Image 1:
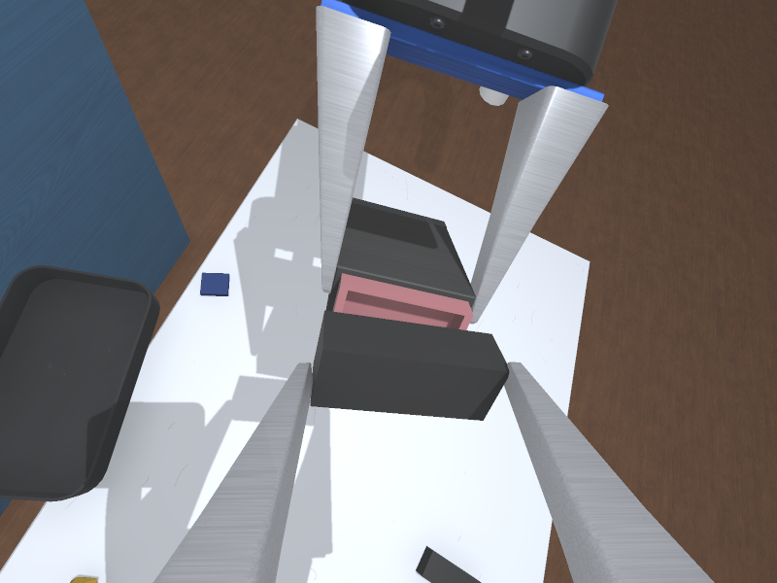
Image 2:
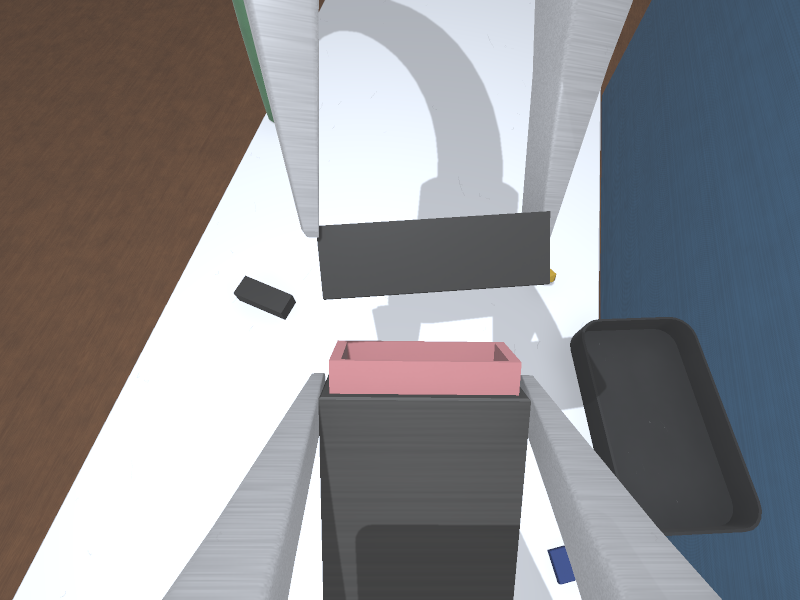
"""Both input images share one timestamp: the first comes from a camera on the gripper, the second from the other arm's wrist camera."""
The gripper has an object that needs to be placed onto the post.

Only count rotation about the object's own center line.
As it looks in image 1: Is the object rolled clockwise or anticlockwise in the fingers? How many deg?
14 deg clockwise

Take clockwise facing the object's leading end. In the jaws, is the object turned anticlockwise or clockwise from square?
Anticlockwise

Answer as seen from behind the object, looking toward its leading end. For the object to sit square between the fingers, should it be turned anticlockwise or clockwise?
Anticlockwise
